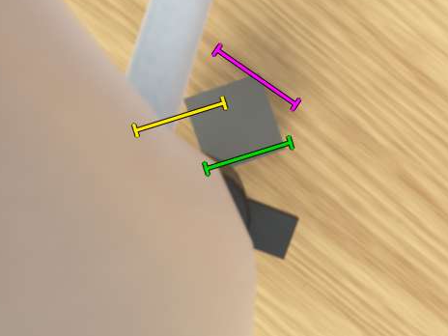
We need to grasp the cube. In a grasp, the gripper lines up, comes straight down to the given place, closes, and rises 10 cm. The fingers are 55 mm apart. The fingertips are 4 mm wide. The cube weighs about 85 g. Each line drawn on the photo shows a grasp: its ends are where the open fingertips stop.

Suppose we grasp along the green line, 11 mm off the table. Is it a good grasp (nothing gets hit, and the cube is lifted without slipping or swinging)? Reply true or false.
true
